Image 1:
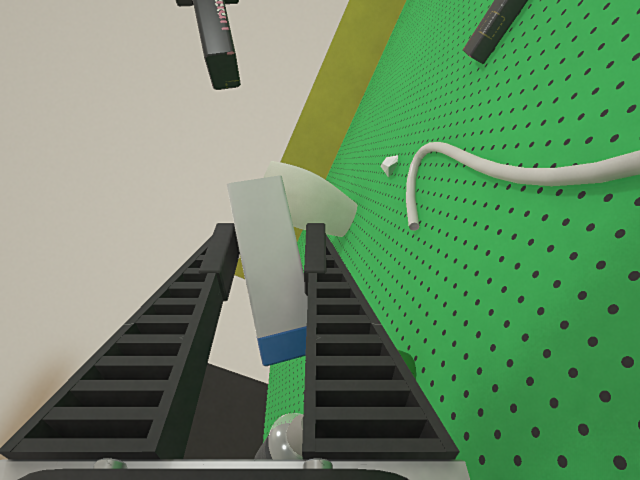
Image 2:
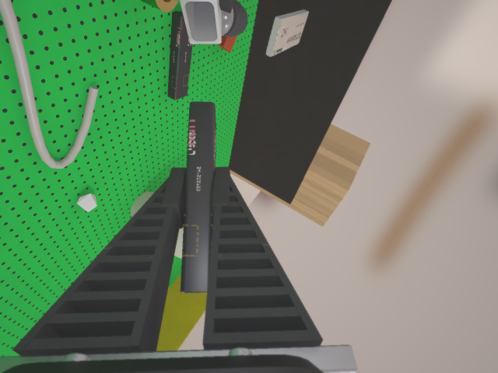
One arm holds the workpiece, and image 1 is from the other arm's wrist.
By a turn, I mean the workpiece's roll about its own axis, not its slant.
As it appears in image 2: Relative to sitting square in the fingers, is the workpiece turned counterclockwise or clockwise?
clockwise

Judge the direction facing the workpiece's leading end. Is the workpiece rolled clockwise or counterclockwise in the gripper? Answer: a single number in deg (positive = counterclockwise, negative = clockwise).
3
